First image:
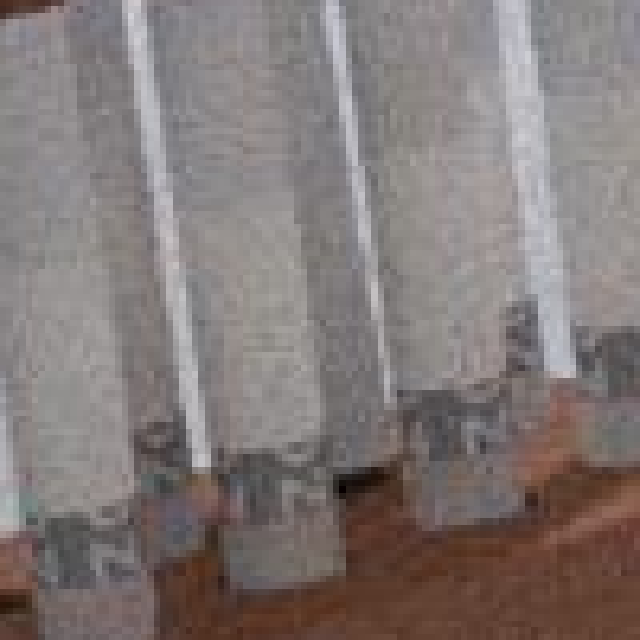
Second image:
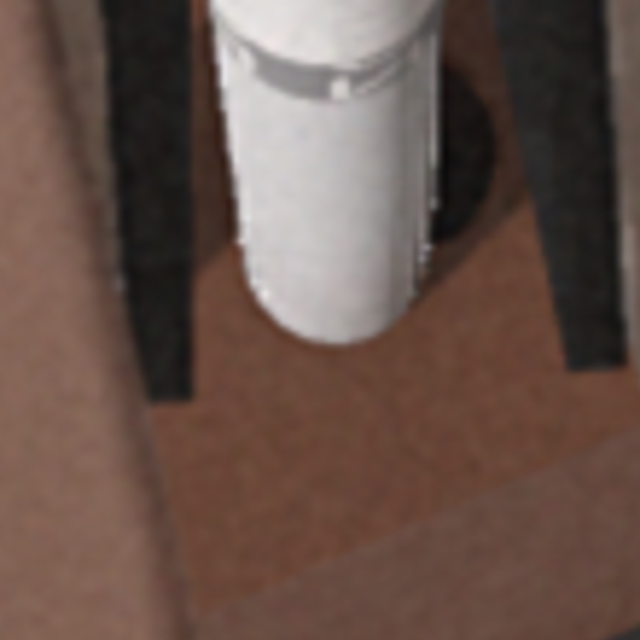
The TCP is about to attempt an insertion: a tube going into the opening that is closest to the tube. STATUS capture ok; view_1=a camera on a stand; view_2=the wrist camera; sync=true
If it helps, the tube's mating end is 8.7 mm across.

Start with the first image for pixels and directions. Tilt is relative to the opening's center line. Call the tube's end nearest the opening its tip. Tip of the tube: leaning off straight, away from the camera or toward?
Toward

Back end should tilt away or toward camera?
toward

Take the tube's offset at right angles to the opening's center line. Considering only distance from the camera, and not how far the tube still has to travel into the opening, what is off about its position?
It is too far from the camera

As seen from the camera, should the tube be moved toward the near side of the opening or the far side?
near

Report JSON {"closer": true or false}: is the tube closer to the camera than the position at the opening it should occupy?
{"closer": false}

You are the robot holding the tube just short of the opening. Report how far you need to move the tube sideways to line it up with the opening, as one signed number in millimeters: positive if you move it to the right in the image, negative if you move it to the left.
-1 mm
